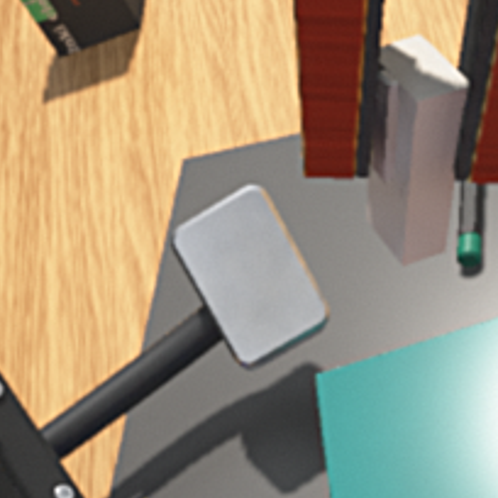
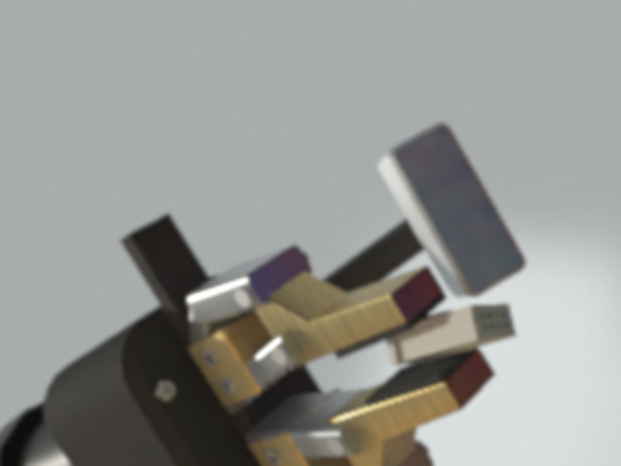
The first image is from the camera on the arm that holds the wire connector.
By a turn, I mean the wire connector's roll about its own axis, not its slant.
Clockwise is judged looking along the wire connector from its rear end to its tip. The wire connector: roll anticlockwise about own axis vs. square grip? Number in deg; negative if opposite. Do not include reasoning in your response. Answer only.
26

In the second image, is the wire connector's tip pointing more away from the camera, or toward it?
Toward

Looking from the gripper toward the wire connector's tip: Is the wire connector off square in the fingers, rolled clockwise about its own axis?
No

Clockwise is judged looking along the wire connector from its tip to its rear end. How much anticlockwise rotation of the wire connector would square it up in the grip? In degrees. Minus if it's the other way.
26

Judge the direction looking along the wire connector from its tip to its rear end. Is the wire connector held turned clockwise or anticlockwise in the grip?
Clockwise
